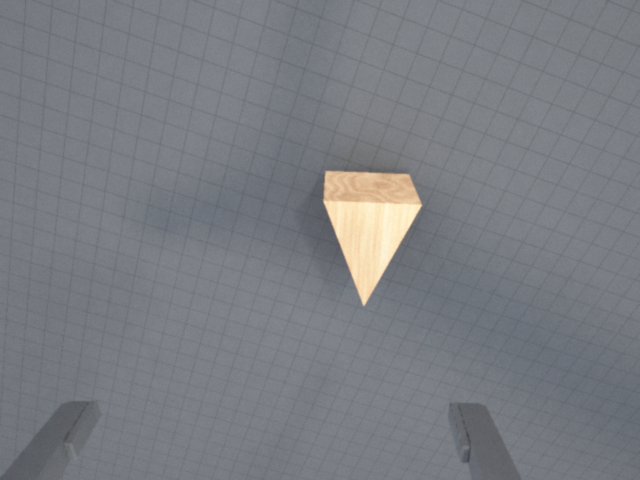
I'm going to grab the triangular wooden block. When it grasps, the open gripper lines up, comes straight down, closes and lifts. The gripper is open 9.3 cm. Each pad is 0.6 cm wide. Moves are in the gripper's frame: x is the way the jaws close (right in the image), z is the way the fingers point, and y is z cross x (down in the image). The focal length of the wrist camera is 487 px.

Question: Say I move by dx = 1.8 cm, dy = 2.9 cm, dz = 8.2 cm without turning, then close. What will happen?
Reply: The fingers miss it, and close on air.

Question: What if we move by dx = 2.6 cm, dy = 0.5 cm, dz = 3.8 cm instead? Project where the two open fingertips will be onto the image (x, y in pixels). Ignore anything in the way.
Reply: (225, 337) and (500, 337)

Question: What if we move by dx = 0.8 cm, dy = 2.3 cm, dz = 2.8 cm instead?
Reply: (174, 395) and (450, 396)

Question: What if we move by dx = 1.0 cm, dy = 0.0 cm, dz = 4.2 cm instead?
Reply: (180, 316) and (452, 316)

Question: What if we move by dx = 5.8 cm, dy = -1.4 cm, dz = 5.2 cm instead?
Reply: (320, 265) and (592, 263)

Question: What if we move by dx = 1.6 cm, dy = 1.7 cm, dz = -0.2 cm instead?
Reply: (165, 459) and (501, 462)
